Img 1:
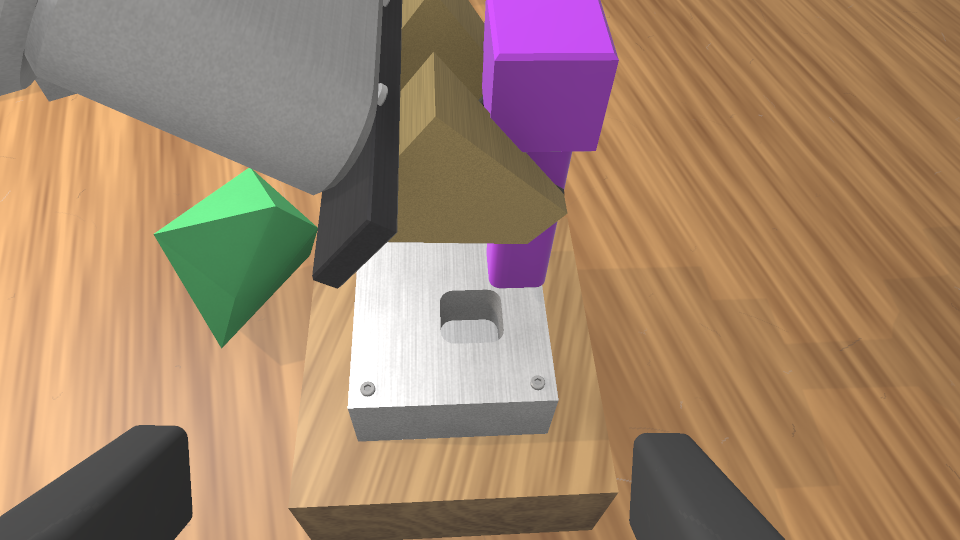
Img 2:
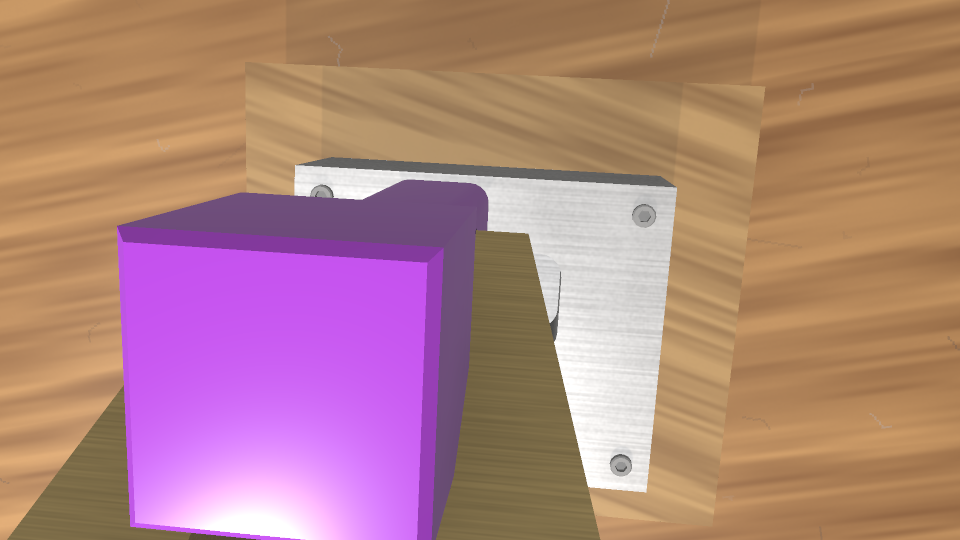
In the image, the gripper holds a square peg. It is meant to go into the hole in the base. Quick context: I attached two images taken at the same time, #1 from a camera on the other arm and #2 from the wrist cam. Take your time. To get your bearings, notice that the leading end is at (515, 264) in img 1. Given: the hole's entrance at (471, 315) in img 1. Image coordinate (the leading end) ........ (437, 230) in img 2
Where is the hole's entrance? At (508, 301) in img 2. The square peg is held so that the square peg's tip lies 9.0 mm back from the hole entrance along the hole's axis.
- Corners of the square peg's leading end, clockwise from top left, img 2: (390, 178), (489, 184), (484, 282), (387, 275)
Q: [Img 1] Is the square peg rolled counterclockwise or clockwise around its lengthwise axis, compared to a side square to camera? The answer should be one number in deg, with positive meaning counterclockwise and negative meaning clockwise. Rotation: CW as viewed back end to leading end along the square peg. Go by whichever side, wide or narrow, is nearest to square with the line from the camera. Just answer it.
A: 11.8
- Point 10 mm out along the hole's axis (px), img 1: (472, 298)
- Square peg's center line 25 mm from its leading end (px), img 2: (413, 255)
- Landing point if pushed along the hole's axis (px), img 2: (444, 223)
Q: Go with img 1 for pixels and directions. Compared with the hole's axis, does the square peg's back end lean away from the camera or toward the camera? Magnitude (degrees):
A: 0.1° toward
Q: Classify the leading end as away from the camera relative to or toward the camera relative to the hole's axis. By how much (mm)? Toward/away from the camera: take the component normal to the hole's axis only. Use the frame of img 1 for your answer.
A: 14.9 mm away
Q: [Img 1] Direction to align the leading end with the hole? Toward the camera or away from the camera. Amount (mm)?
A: 14.9 mm toward
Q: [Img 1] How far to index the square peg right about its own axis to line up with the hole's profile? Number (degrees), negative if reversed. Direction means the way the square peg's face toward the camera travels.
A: 0.0
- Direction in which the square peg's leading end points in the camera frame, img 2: [0.10, -0.20, 0.97]
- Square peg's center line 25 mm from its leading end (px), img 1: (522, 212)
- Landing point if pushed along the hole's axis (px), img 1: (513, 281)
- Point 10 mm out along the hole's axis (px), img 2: (504, 314)
